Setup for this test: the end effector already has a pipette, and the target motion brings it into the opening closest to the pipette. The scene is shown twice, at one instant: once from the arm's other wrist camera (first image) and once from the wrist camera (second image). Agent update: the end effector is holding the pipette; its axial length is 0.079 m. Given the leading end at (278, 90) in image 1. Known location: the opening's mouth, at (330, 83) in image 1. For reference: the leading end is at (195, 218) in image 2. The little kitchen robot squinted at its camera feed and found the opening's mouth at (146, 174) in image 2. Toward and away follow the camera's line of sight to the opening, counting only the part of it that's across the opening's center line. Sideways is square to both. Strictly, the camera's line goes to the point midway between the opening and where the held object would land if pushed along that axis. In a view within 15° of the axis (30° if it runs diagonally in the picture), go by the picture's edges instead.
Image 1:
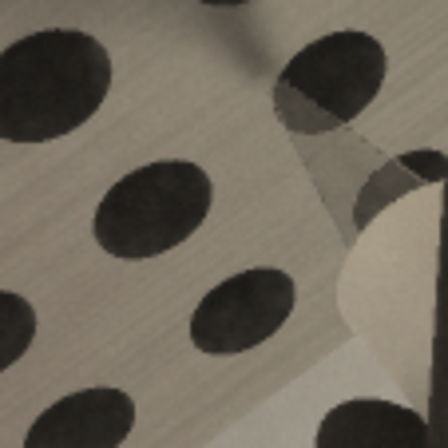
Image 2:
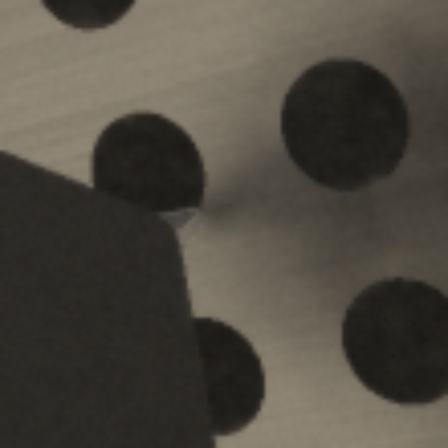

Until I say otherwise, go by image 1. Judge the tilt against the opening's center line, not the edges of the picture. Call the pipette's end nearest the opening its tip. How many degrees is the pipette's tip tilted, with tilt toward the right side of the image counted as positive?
-2.8°
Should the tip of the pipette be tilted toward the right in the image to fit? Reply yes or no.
yes
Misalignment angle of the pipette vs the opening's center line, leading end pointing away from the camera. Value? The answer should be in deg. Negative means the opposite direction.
+1.2
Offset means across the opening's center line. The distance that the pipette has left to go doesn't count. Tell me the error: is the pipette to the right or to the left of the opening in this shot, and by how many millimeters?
To the left, 4.2 millimeters
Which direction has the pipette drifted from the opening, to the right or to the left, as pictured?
It has drifted to the left.
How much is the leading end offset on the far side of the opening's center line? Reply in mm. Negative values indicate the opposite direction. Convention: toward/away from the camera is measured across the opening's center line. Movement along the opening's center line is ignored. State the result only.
-5.1
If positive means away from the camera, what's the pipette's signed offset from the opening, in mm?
-5.1 mm
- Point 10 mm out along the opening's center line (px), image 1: (381, 148)
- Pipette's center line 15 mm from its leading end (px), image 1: (361, 186)
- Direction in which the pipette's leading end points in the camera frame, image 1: [-0.55, -0.61, 0.57]
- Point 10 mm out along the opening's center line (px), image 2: (98, 197)
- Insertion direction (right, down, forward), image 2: [0.51, -0.25, 0.82]
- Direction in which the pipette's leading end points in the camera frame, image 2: [0.55, -0.28, 0.79]
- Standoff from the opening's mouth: 1.5 mm
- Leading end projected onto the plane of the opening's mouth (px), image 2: (202, 214)
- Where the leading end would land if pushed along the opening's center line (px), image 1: (271, 80)
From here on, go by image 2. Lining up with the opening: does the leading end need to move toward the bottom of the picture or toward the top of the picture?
Up
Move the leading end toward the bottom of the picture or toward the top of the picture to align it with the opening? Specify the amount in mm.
5.7 mm up
